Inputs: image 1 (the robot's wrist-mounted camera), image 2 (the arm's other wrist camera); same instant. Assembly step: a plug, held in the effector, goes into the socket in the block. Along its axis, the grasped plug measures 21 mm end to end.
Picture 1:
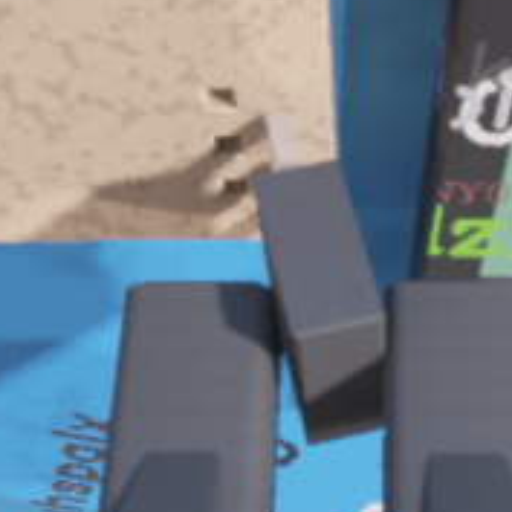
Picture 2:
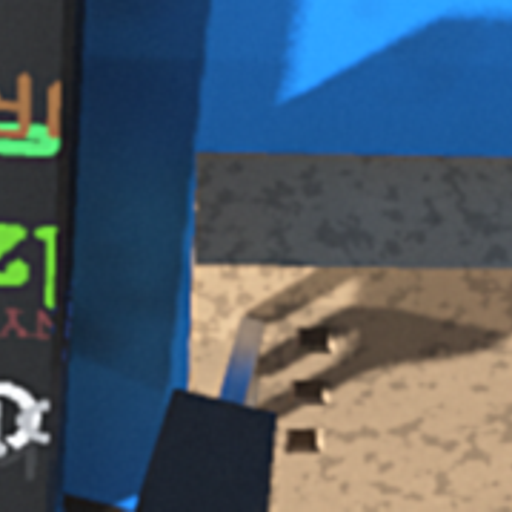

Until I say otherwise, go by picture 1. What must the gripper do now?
Swing the plug's back end 14 deg left and 2 deg to the far side, pivoting on its tip. Shift the plug 4.3 mm left and 1.1 mm to the near side. Then push it straight in.

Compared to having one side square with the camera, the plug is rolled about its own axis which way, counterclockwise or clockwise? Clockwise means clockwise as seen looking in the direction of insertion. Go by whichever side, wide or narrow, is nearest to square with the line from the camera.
Clockwise

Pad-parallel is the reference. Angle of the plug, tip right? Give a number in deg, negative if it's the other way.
-15
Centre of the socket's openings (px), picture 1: x=227, y=147
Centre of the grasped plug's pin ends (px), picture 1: x=281, y=165
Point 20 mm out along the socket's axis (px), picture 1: x=208, y=370
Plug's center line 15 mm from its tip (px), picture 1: x=324, y=321
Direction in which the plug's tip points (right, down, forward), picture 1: [-0.21, -0.87, 0.44]
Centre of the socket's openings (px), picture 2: x=309, y=392
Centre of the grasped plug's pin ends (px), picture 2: x=248, y=379
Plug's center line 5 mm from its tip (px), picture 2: x=230, y=451
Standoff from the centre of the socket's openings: 0.4 mm
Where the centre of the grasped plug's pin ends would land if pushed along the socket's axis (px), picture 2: x=248, y=374
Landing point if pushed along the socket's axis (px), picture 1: x=282, y=161

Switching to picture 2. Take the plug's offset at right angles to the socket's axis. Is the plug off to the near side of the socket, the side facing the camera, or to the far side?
near

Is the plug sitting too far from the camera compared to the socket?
No
